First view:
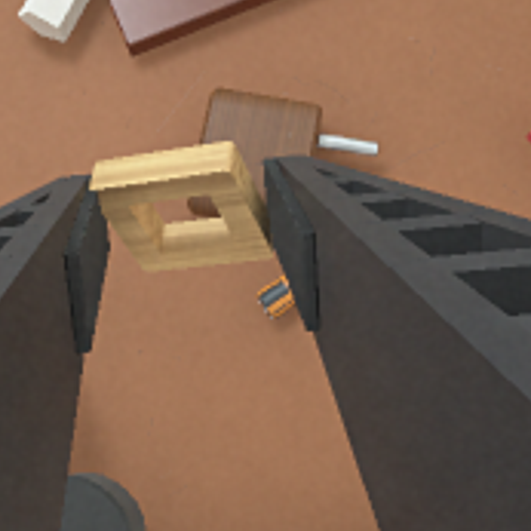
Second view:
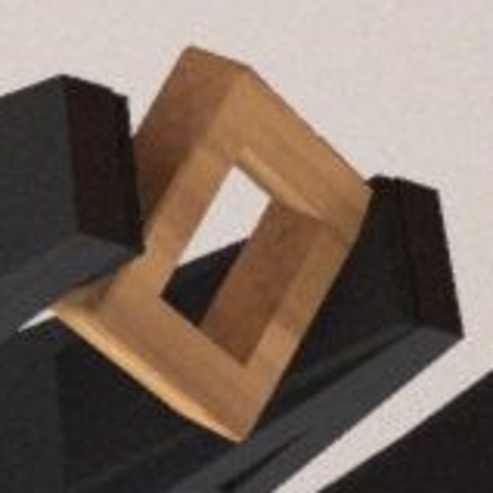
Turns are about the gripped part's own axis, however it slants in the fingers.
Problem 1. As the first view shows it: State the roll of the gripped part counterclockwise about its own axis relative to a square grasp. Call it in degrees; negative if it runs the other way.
17.7
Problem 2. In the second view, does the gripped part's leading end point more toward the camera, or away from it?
Toward
